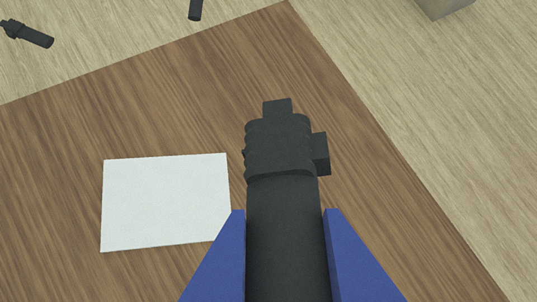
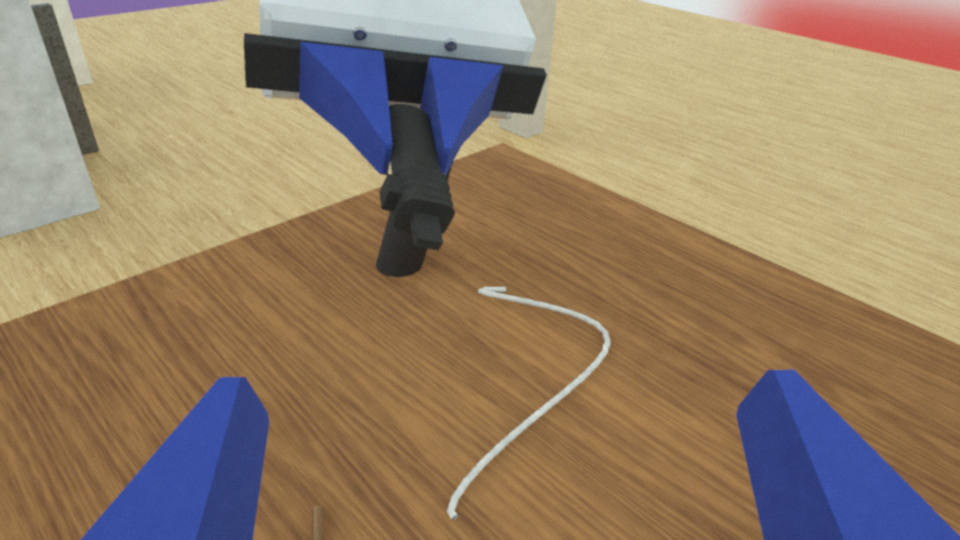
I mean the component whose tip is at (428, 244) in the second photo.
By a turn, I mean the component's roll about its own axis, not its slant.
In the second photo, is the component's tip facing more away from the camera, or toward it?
toward
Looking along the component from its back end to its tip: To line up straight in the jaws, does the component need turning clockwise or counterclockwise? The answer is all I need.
clockwise
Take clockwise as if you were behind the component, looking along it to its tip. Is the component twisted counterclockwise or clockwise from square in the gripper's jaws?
counterclockwise
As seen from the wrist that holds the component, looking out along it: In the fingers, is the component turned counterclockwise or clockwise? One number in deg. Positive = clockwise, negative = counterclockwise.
-12
